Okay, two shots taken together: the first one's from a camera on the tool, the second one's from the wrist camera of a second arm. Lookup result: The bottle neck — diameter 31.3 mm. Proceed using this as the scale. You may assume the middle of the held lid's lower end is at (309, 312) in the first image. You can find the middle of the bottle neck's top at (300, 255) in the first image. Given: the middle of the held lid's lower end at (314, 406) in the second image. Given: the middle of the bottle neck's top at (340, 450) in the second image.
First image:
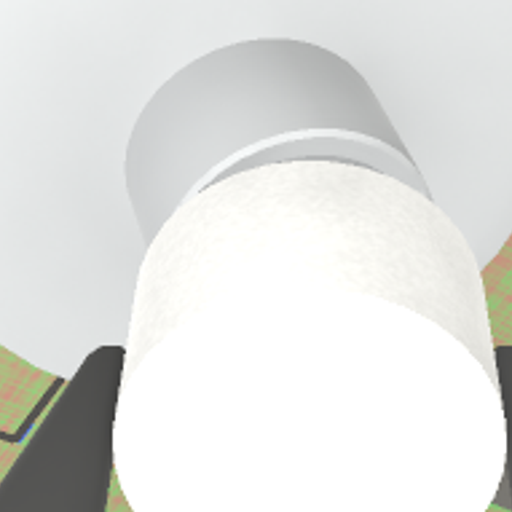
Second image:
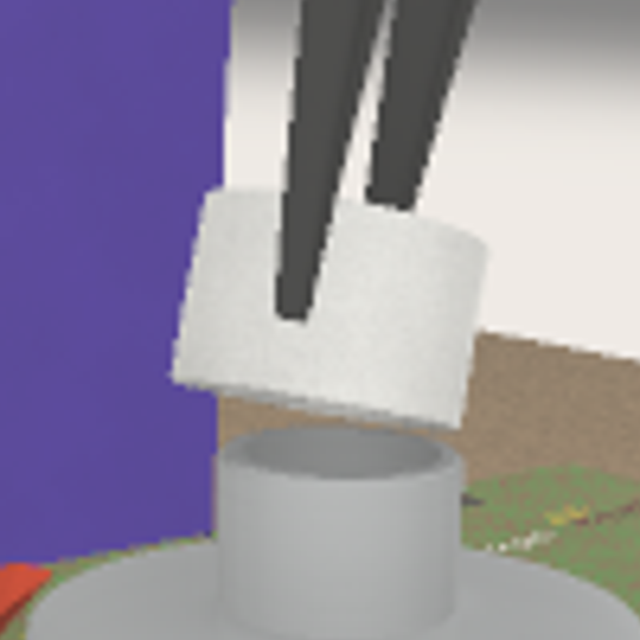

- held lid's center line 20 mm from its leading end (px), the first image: (309, 429)
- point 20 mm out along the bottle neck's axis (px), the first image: (353, 373)
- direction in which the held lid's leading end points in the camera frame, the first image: [0.00, -0.57, 0.82]
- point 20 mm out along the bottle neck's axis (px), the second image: (345, 293)
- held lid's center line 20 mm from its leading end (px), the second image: (342, 252)
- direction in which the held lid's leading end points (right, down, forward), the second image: [-0.15, 0.98, -0.14]
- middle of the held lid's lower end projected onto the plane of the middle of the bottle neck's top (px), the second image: (313, 447)
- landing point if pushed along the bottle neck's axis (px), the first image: (296, 282)
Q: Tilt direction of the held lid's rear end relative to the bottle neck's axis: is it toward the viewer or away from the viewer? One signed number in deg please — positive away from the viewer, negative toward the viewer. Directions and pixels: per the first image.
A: -9.9
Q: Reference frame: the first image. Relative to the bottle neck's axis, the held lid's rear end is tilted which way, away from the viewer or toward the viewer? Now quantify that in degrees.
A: toward, 9.9°
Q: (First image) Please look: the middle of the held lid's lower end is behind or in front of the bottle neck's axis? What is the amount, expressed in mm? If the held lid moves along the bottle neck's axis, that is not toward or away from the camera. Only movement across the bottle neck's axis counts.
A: behind, 3.4 mm
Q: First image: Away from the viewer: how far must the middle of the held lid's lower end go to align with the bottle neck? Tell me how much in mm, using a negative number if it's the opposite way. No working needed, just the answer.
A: -3.4
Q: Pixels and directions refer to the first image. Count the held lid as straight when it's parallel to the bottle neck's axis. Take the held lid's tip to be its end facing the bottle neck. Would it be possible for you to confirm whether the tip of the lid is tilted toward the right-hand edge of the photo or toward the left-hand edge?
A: It is tilted toward the right-hand edge.
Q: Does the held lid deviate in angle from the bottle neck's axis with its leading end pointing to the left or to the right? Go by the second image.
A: left
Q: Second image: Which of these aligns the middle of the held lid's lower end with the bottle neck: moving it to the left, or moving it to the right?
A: right
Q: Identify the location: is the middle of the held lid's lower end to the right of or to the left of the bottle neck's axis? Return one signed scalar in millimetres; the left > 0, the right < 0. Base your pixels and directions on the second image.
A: +3.5
